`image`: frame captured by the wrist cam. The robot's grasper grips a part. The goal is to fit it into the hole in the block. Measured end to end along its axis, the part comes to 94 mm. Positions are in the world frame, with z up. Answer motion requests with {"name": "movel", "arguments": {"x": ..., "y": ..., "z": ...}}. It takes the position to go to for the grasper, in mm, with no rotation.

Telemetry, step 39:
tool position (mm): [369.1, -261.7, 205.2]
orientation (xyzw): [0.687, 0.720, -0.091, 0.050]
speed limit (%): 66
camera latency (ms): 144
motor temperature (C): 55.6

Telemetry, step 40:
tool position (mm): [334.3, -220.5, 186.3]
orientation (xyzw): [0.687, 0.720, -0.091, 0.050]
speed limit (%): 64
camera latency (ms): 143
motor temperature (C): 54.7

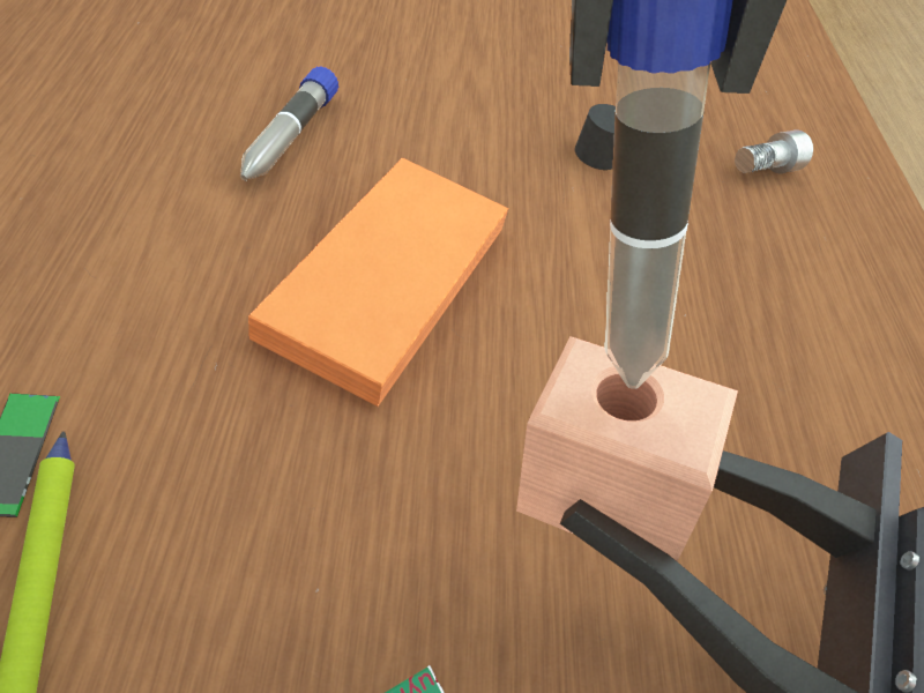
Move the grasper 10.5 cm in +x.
{"name": "movel", "arguments": {"x": 439.3, "y": -220.5, "z": 186.3}}
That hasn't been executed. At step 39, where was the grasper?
[369.1, -261.7, 205.2]
